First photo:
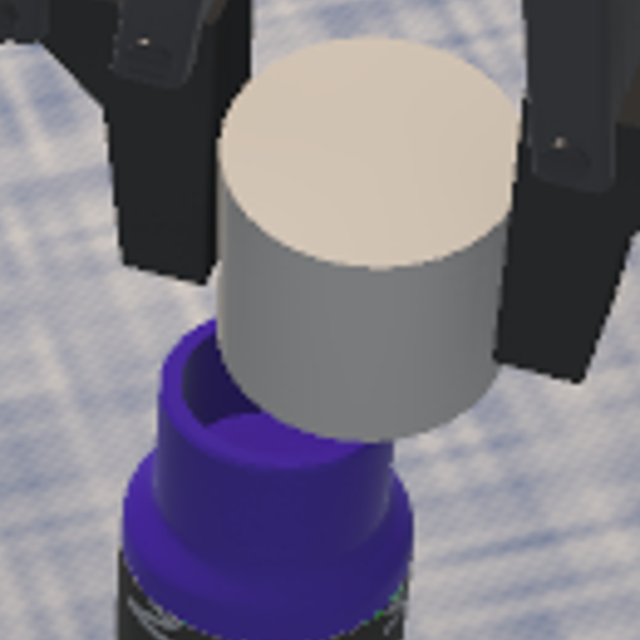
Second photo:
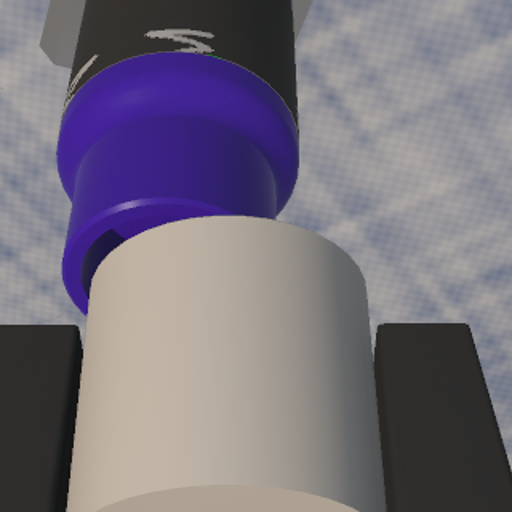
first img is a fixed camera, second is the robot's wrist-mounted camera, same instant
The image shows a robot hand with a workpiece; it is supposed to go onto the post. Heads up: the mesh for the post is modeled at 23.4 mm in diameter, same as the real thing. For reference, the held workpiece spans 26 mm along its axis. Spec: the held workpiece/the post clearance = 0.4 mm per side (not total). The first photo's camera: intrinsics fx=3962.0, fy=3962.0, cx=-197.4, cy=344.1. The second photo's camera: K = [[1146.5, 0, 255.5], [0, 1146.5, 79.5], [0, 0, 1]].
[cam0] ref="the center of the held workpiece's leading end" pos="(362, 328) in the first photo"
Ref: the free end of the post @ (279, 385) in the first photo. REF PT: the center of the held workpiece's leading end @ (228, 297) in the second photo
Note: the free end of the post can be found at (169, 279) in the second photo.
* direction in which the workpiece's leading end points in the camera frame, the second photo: [-0.01, -0.72, 0.69]

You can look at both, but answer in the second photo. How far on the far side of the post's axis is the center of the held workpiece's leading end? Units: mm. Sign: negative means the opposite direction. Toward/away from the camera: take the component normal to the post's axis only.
-4.6

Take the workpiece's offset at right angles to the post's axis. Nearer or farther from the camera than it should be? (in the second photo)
nearer

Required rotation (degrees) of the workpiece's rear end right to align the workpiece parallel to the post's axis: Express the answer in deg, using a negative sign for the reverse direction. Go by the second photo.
-1
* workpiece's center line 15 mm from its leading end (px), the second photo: (227, 435)
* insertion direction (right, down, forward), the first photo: [0.02, 0.73, 0.69]
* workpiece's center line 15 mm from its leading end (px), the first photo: (368, 228)
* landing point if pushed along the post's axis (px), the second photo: (229, 252)

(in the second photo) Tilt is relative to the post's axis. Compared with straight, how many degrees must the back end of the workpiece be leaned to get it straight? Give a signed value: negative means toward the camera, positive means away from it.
-8°

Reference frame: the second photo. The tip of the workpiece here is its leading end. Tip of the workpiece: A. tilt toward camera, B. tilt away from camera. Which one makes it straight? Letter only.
B
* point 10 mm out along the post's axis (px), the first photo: (285, 310)
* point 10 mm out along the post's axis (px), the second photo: (163, 353)
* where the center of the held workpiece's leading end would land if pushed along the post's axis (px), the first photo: (357, 375)

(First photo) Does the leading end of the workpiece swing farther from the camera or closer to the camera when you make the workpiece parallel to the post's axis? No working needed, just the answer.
closer

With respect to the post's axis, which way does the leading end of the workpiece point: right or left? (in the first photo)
right

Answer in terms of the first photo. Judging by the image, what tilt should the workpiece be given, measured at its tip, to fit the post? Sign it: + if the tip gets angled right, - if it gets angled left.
-2°
